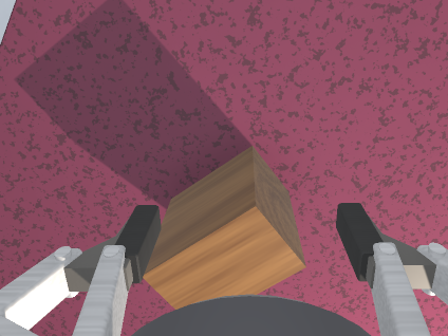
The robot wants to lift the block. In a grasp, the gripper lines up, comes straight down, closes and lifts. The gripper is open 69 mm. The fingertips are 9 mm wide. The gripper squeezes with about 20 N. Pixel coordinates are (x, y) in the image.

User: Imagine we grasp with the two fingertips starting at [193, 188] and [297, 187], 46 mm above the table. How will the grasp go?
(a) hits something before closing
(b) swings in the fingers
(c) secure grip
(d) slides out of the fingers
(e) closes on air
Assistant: d
